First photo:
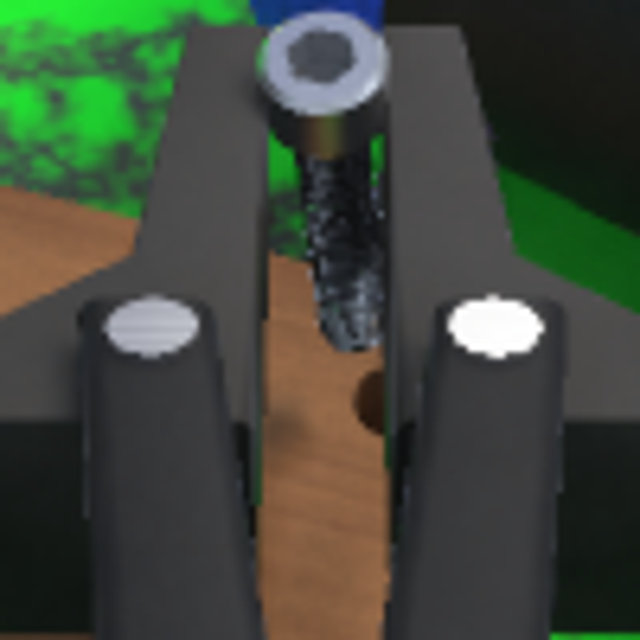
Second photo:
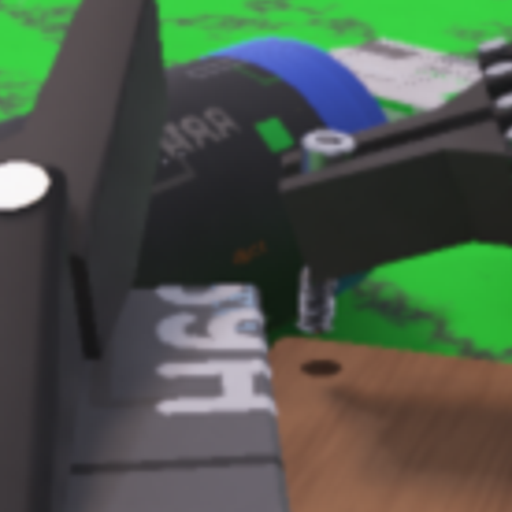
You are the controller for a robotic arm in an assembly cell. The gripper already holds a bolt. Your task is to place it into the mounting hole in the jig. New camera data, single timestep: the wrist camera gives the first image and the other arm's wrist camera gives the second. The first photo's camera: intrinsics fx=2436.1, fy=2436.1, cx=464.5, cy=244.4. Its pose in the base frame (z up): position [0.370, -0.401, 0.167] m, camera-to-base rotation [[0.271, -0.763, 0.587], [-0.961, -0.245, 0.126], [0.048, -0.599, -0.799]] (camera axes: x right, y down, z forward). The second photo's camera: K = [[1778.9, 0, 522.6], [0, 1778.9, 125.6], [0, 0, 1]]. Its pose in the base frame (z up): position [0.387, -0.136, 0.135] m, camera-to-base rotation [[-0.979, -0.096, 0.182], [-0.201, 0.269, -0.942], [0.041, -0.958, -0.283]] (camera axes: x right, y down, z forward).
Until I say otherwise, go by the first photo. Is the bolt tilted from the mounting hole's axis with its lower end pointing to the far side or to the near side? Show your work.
If it were straight, the bolt would be seen about 35° from end-on
It's seen about 32° from end-on
Its top leans 35 - 32 = 3° to the near side, so its lower end points to the far side
Final answer: far side
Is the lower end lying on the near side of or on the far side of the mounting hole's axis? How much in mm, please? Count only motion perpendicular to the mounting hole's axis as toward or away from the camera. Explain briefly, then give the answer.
The first photo: lower end at [354, 325], mounting hole at [397, 401]
The second photo: lower end at [315, 326], mounting hole at [321, 368]
Let g be the gap along the axis, d the offset away from the first photo's camera, and s the offset to the right in the first photo
s ≈ -3.2 mm
In the first photo it looks 5.1 mm out along the axis: 0.55 g + 0.84 d + 0.01 s = 5.1
In the second photo it looks 6.2 mm out along the axis: 0.91 g + 0.02 d + 0.41 s = 6.2
Solving: g = 8.2 mm, d = 0.7 mm
Final answer: far side, 0.7 mm
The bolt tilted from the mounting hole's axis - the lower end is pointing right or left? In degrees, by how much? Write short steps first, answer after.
Lower end at [354, 325]
30 mm back along its center line: [321, 58]
If it were straight, that would be at [360, 35]
The difference has a component of 37.8 px left
At about 16.91 px/mm, that's 37.8 / 16.91 = 2.2 mm
Its top leans asin(2.2 / 30) = 4° that way, so its lower end points right
Final answer: right, 4°
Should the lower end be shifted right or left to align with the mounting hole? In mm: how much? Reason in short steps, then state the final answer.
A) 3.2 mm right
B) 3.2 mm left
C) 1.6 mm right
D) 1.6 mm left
Lower end at [354, 325], mounting hole at [397, 401]
Gap along the axis ≈ 8.3 mm
Pushed straight in, it lands at [353, 390]
Its miss has a component of 44.3 px left
Scale that way ≈ 13.92 px/mm
Offset = 44.3 / 13.92 = 3.2 mm
Final answer: A
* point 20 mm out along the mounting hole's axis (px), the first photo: [405, 233]
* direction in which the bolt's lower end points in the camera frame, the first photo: [0.03, 0.55, 0.83]
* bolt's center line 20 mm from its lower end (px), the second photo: [324, 204]
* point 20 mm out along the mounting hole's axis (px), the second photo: [322, 245]
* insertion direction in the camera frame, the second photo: [-0.04, 0.96, 0.28]
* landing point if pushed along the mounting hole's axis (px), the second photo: [315, 376]
